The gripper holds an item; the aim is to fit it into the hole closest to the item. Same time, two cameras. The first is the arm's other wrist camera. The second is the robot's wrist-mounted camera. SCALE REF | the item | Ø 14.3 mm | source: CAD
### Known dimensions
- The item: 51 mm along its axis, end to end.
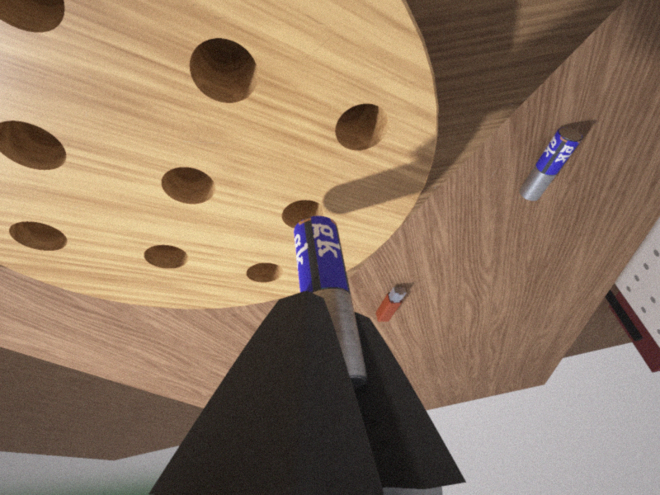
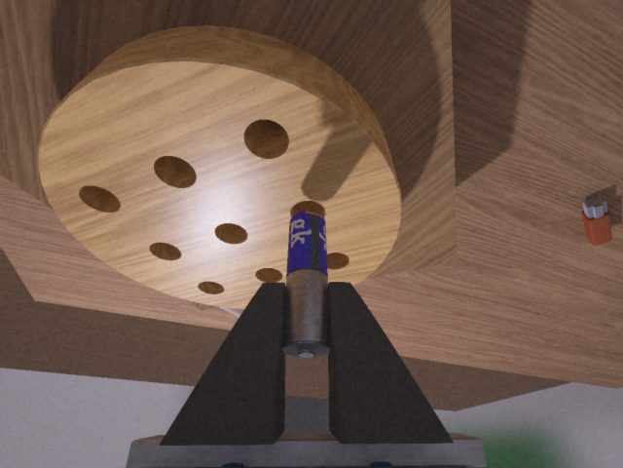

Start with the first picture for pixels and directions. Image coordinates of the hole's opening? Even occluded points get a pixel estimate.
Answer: (303,215)
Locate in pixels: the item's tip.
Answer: (315,229)
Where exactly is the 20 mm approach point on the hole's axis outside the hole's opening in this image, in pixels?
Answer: (309,262)
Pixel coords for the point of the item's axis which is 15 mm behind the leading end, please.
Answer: (321,267)
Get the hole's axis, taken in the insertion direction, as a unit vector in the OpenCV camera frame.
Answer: [-0.14, -0.80, 0.59]
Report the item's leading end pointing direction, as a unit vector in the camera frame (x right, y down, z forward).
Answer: [-0.14, -0.80, 0.59]
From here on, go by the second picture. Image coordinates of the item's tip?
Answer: (307,222)
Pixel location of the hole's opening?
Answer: (307,213)
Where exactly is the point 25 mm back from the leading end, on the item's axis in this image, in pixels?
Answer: (307,277)
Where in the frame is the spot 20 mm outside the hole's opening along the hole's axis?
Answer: (307,251)
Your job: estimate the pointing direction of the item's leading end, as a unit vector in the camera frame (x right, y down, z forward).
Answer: [0.00, -0.77, 0.64]
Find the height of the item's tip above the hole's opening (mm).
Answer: 9
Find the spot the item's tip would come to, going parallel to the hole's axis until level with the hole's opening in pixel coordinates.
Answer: (307,206)
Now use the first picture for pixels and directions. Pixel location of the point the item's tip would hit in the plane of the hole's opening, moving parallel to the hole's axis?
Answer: (312,208)
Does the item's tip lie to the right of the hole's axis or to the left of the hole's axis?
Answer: Right
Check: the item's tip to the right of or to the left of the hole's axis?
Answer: Right
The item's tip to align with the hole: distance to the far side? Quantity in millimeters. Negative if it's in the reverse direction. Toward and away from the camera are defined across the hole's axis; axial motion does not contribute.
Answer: 3
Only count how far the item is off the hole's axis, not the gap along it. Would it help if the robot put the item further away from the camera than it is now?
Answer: Yes
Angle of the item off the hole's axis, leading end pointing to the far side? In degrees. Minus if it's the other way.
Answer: 0
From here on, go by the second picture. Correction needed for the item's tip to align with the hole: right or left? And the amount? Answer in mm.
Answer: 0 mm
